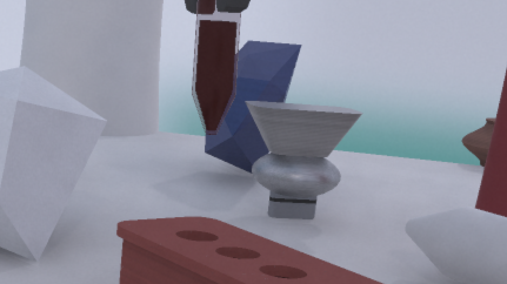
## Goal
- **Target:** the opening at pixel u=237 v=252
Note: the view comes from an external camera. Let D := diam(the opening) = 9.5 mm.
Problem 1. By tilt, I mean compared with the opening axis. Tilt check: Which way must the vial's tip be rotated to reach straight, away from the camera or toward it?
The tip must be rotated 4° away from the camera.
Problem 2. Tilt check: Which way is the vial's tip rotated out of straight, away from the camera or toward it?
The tip is rotated 4° toward the camera.
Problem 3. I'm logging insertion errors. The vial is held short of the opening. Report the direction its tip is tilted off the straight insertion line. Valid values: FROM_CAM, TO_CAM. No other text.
TO_CAM
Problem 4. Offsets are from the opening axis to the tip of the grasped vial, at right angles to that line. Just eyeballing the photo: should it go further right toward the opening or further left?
It should go further right.
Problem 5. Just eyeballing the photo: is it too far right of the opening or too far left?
It's too far left.
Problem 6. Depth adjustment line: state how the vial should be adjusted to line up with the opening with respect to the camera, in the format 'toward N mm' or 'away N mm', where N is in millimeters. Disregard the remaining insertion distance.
away 7 mm
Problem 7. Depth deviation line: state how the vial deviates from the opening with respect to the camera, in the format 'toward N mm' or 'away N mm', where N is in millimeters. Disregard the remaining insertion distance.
toward 7 mm
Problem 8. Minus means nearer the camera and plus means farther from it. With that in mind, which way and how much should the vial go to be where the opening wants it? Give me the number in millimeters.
+7 mm
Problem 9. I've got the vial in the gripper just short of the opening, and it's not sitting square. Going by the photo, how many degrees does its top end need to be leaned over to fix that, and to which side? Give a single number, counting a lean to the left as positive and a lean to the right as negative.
-2°
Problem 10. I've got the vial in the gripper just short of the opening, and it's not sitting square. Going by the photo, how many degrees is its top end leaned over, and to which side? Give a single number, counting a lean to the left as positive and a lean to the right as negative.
2°
